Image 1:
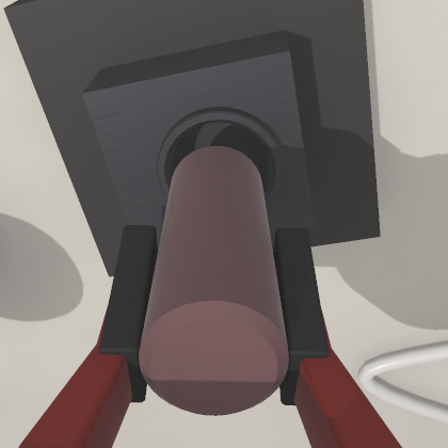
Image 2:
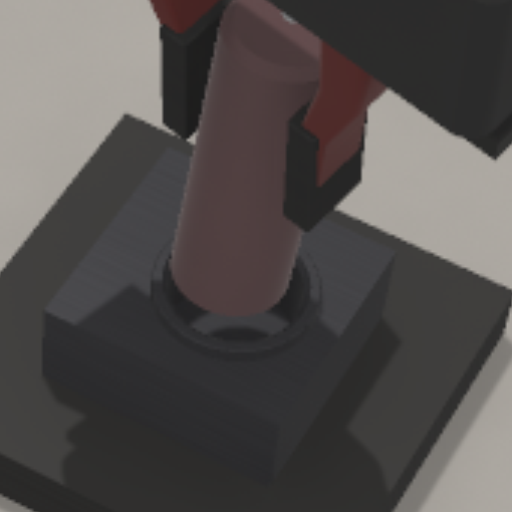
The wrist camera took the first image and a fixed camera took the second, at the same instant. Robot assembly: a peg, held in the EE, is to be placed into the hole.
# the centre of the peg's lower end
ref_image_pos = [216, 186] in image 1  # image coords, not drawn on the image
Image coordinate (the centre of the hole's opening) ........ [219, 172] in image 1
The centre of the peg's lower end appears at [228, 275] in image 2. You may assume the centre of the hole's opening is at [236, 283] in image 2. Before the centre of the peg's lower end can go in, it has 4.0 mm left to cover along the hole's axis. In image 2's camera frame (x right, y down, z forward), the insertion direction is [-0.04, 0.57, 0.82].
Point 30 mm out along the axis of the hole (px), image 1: [214, 229]
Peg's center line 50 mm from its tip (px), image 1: [214, 290]
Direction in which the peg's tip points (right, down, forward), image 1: [0.01, -0.49, 0.87]
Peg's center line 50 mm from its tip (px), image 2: [268, 109]
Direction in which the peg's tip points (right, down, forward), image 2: [-0.11, 0.58, 0.81]
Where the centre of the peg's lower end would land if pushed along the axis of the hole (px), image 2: [227, 287]
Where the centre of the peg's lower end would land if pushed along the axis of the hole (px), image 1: [217, 179]

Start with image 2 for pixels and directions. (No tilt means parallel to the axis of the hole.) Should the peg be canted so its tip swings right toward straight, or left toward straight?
Right

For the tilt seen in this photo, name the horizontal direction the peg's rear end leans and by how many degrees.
Right, 4°

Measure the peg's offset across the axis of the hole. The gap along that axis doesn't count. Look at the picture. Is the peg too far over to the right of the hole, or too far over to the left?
left

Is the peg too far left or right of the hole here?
left

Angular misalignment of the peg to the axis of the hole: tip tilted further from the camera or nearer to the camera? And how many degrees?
Nearer, 1 degree

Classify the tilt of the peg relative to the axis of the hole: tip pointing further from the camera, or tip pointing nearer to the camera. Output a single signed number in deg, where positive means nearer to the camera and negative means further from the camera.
1

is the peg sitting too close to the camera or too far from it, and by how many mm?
too close to the camera, 1.4 mm
